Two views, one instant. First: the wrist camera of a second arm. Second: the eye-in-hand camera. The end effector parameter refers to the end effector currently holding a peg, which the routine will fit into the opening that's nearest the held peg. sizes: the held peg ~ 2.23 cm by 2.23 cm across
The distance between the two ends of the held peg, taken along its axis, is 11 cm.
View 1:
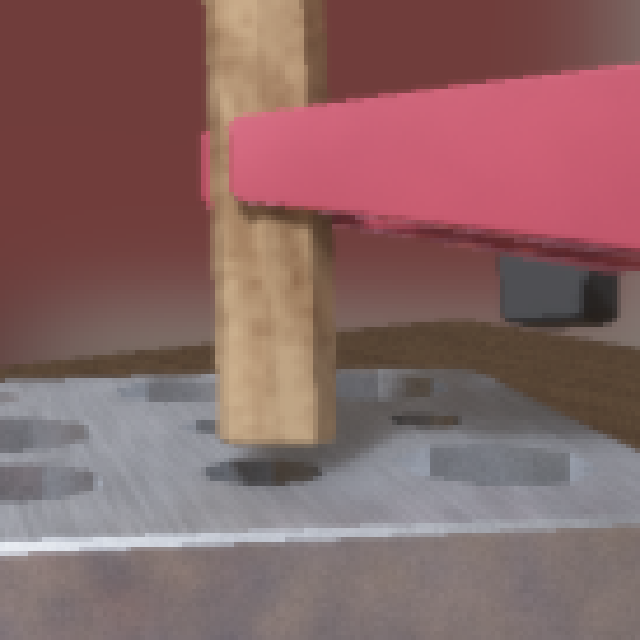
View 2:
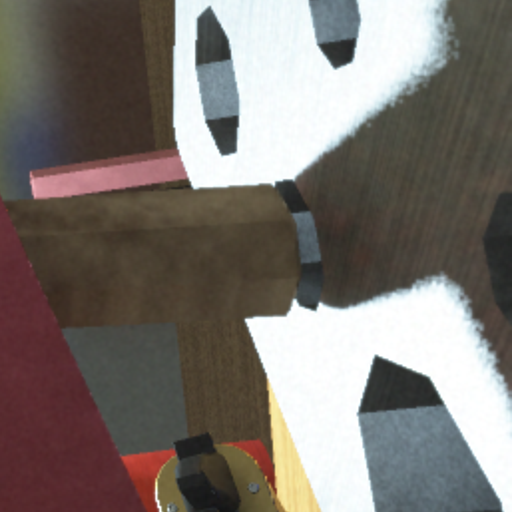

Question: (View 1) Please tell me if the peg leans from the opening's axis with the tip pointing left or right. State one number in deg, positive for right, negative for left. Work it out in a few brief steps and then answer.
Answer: Tip at (277, 442)
50 mm back along its center line: (271, 192)
If it were straight, that would be at (277, 192)
The difference has a component of 5.9 px left
At about 5.07 px/mm, that's 5.9 / 5.07 = 1.2 mm
Its rear end leans asin(1.2 / 50) = 1° that way, so its tip points right
Answer: 1

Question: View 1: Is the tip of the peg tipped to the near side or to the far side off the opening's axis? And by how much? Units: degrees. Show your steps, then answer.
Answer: If it were straight, the peg would be seen about 79° from end-on
It's seen about 85° from end-on
Its rear end leans 85 - 79 = 6° to the far side, so its tip points to the near side
Answer: 6° to the near side

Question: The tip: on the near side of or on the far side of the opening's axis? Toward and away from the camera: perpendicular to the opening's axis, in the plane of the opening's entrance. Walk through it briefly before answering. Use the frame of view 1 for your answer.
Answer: View 1: tip at (277, 442), opening at (262, 472)
View 2: tip at (274, 248), opening at (295, 244)
Let g be the gap along the axis, d the offset away from view 1's camera, and s the offset to the right in view 1
s ≈ 2.9 mm
In view 1 it looks 6.0 mm out along the axis: 0.98 g + 0.21 d = 6.0
In view 2 it looks 0.3 mm across the axis (down is positive): -0.47 d + 0.89 s = 0.3
Solving: g = 5.1 mm, d = 4.9 mm
Answer: far side

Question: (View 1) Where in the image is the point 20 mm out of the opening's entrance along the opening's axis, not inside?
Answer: (263, 372)

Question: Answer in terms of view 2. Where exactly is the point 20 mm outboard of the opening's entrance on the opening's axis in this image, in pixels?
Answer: (179, 259)

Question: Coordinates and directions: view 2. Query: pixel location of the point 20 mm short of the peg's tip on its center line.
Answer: (156, 256)

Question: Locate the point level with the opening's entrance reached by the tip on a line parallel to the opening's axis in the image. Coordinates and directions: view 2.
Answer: (305, 244)

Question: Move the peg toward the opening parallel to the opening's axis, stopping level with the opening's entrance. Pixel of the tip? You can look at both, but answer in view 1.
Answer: (277, 467)

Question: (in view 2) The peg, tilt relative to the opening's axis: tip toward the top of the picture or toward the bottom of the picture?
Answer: down

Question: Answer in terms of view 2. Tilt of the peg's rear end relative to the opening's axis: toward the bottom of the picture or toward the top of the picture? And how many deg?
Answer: 4° up

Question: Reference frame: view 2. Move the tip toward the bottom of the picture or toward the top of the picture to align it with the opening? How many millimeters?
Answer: 0.3 mm up
